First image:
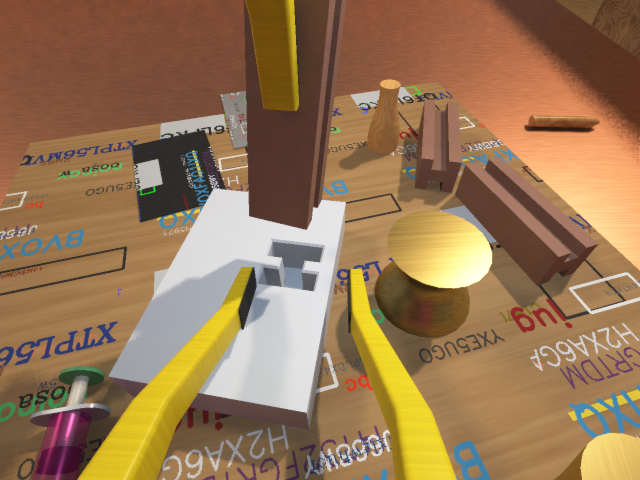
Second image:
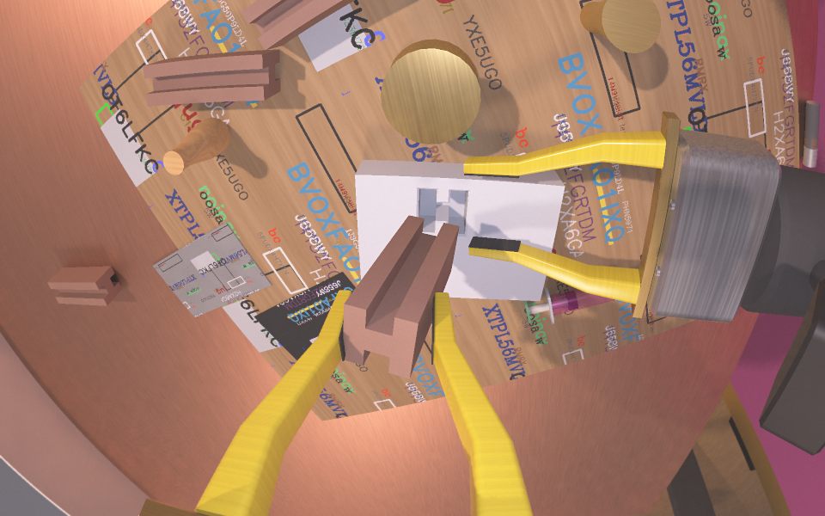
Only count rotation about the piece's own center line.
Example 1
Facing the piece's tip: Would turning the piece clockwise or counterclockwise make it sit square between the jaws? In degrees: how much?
clockwise, 7°
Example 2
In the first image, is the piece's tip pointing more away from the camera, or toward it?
away
